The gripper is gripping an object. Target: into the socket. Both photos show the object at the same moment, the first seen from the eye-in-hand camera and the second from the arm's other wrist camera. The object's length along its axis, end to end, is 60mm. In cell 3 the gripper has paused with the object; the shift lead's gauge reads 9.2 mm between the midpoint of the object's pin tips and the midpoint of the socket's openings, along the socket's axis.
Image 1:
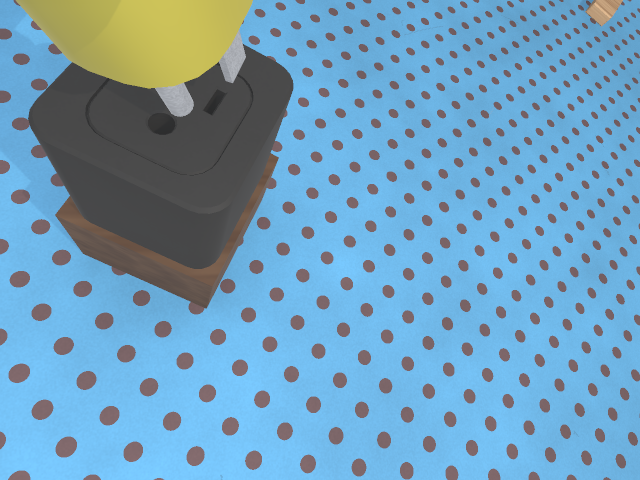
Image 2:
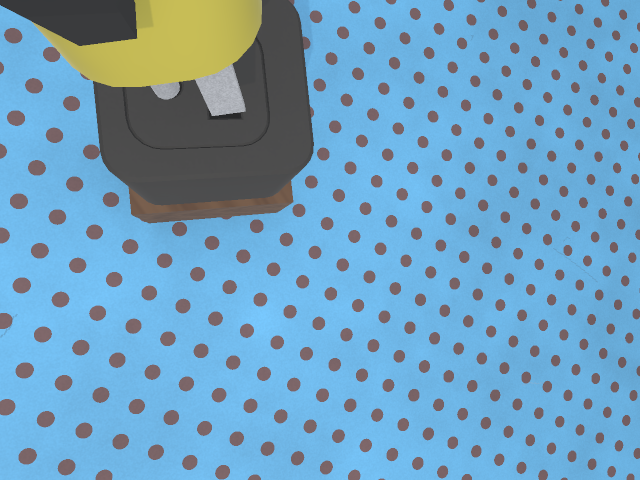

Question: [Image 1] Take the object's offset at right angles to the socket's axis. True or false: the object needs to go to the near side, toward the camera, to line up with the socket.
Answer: False
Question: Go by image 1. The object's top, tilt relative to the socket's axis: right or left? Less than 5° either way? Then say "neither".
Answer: left
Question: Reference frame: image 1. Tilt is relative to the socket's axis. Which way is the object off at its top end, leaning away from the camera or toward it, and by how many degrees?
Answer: Toward the camera, 5.6°
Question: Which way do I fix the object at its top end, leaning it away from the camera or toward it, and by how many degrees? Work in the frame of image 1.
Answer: Away from the camera, 5.6°
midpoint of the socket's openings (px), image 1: (175, 102)
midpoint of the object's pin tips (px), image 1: (195, 81)
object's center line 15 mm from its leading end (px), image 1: (166, 21)
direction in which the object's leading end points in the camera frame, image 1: [0.00, 0.24, 0.97]
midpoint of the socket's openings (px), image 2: (197, 84)
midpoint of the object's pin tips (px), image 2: (198, 85)
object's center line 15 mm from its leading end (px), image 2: (171, 26)
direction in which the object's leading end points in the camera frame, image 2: [0.00, 0.24, 0.97]
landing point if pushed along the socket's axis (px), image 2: (200, 103)
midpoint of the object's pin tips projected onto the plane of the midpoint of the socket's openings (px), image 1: (194, 111)
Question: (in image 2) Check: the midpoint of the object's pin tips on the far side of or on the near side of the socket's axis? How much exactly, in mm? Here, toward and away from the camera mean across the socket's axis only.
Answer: near side, 4.1 mm
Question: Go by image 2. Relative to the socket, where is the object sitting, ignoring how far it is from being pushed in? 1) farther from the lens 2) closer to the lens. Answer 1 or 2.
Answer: 2
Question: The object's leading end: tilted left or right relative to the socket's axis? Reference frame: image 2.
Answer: right
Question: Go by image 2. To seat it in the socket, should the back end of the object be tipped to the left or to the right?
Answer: right
